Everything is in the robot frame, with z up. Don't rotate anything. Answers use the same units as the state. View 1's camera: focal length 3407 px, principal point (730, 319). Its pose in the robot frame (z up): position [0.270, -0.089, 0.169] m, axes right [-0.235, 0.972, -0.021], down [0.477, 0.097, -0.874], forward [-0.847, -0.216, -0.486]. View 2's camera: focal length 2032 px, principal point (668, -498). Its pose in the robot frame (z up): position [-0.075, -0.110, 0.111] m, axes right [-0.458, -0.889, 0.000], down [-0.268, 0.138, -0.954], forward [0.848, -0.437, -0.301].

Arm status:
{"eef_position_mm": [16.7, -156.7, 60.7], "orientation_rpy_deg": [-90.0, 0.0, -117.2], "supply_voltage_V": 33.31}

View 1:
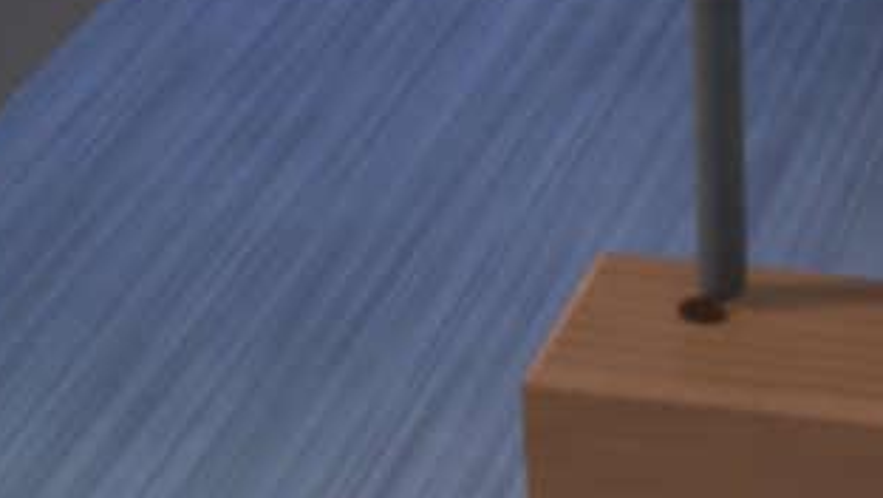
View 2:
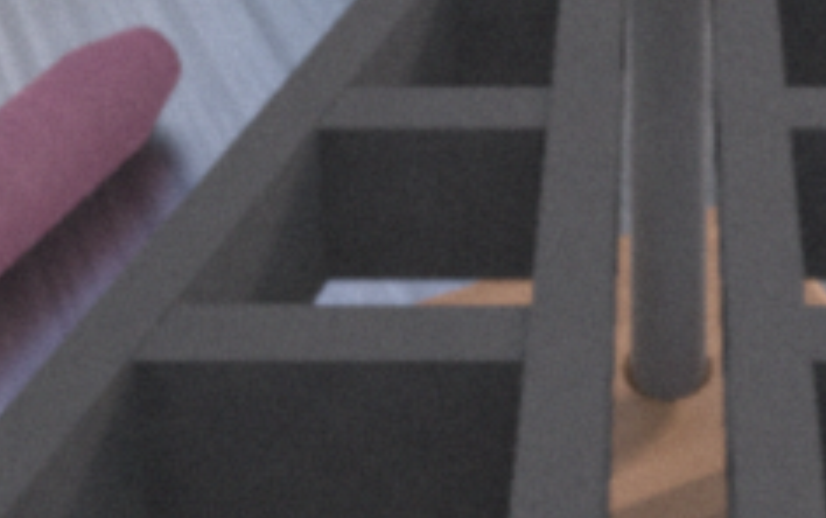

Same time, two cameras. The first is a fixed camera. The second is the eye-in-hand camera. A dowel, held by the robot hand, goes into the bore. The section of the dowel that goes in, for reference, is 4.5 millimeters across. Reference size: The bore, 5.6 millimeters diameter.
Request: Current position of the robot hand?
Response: [16.7, -156.7, 60.7]
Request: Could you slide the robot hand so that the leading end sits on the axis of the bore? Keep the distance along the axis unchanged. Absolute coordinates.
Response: [18.6, -157.6, 60.7]
